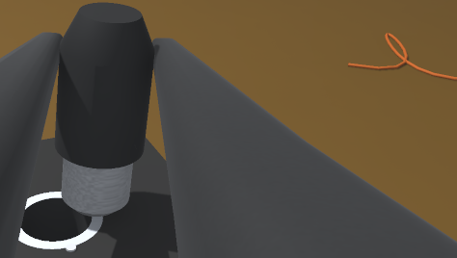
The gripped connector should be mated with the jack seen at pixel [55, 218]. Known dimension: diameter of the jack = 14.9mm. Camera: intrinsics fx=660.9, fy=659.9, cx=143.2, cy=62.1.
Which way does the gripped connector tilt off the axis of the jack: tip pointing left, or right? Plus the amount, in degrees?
left, 4°
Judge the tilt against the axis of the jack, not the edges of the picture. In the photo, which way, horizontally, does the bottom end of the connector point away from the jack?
Left
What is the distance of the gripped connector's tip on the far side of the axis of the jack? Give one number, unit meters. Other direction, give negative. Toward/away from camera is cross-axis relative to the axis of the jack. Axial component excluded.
0.0028
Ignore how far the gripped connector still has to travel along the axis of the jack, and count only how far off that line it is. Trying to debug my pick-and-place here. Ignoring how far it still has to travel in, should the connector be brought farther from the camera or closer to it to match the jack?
Closer
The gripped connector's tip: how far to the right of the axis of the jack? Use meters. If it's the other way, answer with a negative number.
0.0081
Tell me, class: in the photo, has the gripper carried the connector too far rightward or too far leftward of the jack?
It has carried it too far rightward.
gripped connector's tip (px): (94, 202)
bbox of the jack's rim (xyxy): [19, 197, 91, 241]
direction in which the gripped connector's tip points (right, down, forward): [-0.10, 0.92, 0.38]
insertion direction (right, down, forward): [-0.03, 0.92, 0.39]
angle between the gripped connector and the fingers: 86°
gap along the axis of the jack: 0.0017 m
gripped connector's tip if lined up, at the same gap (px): (55, 211)
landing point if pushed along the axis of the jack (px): (94, 209)
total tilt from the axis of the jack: 4°
